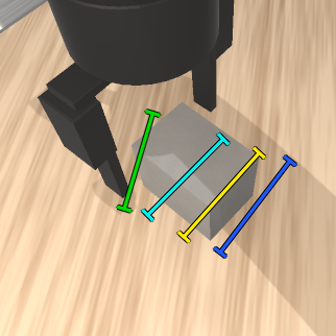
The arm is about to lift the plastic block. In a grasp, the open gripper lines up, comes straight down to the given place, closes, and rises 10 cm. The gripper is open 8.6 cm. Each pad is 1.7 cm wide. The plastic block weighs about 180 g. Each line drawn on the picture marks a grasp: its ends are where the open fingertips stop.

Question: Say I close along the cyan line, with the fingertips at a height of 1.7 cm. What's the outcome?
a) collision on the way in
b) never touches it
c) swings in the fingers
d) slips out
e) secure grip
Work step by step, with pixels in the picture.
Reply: Open fingertips: [147, 215] and [223, 139]
Way in: clear.
The fingers overlap it by 4.0 cm from their tips.
Width at the pads: 4.9 cm
Once gripped, the pads press on it head-on.
Weight: about 180 g
Center of mass: [196, 172], 0.8 cm horizontally from the middle of where it's gripped
The pads can hold that.
Answer: e
